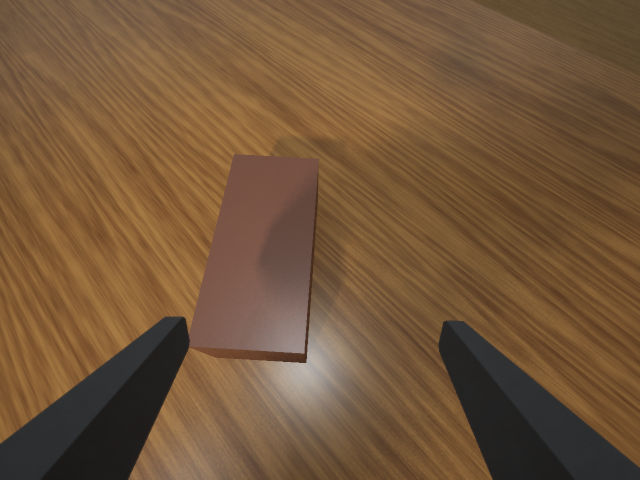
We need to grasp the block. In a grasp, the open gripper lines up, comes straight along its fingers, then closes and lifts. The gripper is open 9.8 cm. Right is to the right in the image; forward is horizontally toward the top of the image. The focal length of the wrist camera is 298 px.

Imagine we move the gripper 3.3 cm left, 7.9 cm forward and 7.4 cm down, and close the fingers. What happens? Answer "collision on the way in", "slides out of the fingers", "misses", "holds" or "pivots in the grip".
holds

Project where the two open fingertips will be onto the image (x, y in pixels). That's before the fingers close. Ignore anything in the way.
[202, 238] and [337, 240]

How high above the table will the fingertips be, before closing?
2.6 cm

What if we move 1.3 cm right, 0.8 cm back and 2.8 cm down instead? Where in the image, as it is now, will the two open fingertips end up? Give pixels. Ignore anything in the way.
[236, 359] and [448, 361]

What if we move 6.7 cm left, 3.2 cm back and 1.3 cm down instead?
[2, 424] and [266, 427]

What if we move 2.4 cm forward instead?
[199, 270] and [430, 274]

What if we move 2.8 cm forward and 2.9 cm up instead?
[172, 230] and [457, 235]
